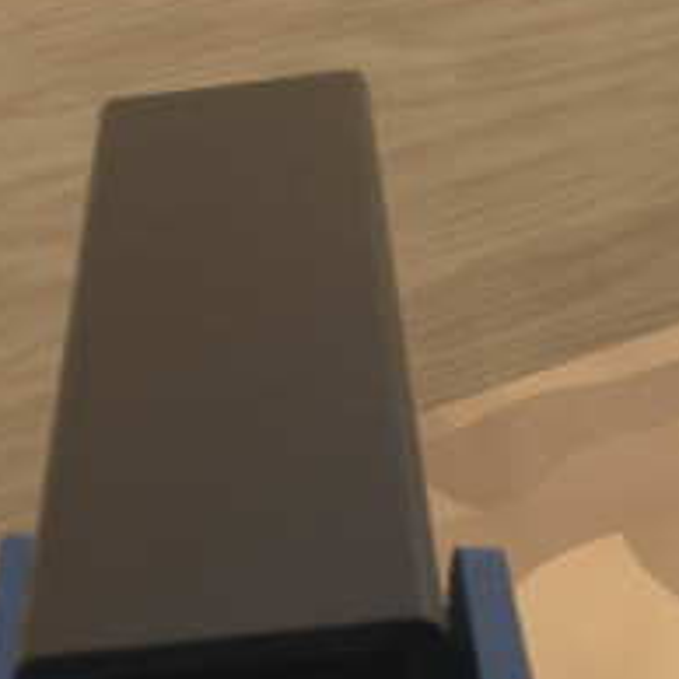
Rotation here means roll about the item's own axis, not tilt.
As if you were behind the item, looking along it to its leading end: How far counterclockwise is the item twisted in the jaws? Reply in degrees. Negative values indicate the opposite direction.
+9
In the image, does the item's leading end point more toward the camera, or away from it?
away
